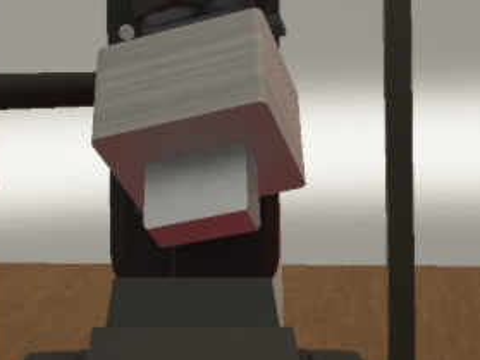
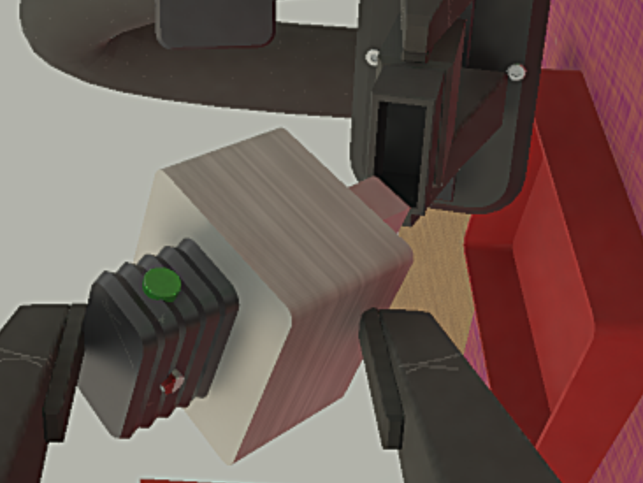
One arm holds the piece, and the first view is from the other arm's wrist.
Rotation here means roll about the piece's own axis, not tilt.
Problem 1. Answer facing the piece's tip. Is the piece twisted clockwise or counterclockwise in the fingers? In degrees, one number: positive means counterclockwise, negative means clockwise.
20
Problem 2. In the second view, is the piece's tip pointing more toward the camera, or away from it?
Away
